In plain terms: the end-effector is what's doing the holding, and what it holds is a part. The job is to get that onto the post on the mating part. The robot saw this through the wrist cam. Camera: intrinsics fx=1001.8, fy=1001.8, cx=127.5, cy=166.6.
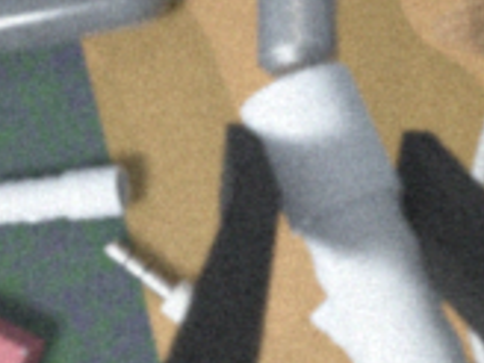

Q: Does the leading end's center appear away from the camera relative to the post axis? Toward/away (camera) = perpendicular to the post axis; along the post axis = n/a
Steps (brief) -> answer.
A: Leading end at (293, 90), post at (298, 72)
Gap along the axis ≈ 4.5 mm
Pushed straight on, it lands at (293, 63)
Its miss has a component of 9.6 px toward the camera
Scale that way ≈ 2.49 px/mm
Offset = 9.6 / 2.49 = 3.9 mm
Answer: No
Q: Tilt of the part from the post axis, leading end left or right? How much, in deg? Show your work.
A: Leading end at (293, 90)
30 mm back along its center line: (372, 272)
If it were straight, that would be at (298, 283)
The difference has a component of 74.8 px right
At about 7.02 px/mm, that's 74.8 / 7.02 = 10.7 mm
Its back end leans asin(10.7 / 30) = 21° that way, so its leading end points left
Answer: Left, 21°
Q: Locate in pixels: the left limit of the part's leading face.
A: (240, 111)
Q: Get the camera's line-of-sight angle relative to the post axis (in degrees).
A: 67°
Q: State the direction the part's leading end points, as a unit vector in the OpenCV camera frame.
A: [-0.34, -0.91, 0.25]
